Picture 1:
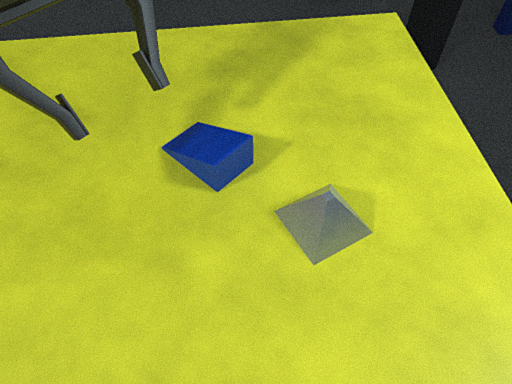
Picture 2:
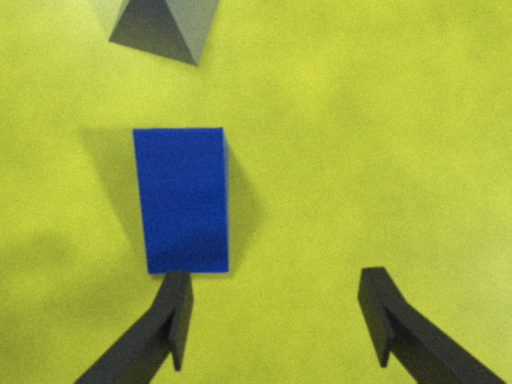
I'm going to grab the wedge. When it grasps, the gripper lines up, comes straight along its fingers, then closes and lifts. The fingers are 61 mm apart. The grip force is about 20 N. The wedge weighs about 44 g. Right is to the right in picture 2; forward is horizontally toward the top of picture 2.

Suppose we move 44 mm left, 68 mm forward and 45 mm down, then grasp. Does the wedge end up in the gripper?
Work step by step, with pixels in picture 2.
Open fingertips: [123, 135] and [244, 133]
Their height above the table: 13 mm
Way in: clear.
The fingers overlap it by 21 mm from their tips.
Width at the pads: 40 mm
Once gripped, the pads press on it head-on.
Weight: about 44 g
Center of mass: [185, 187]
The pads can hold that.
Answer: Yes

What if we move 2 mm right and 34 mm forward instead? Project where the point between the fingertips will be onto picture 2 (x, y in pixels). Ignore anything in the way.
[279, 191]

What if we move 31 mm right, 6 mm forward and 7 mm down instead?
[355, 265]
